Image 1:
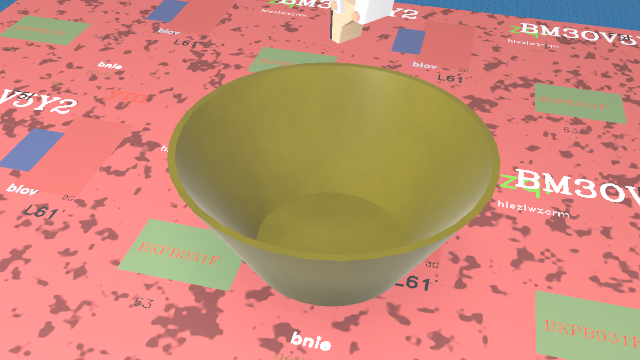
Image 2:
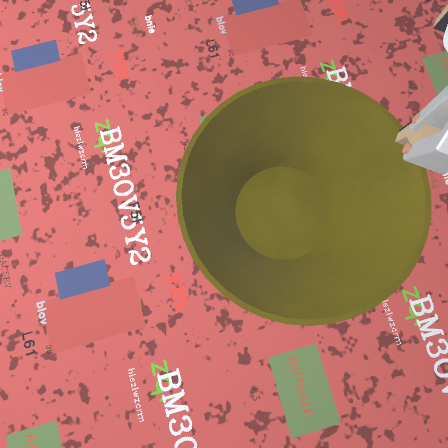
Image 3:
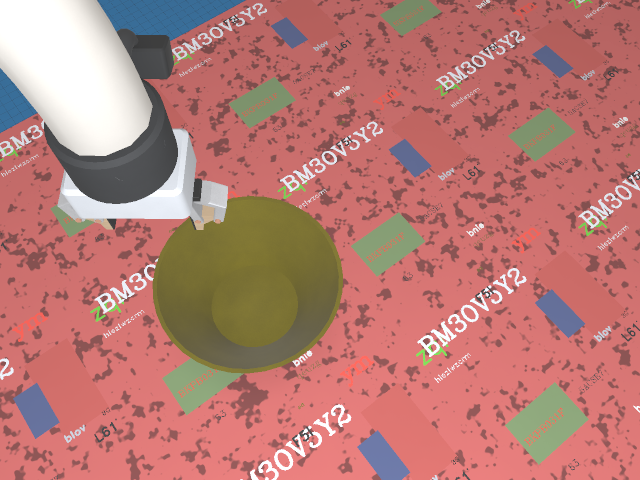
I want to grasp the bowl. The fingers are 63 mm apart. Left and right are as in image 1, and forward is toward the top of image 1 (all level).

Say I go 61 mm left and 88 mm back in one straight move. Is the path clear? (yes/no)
yes
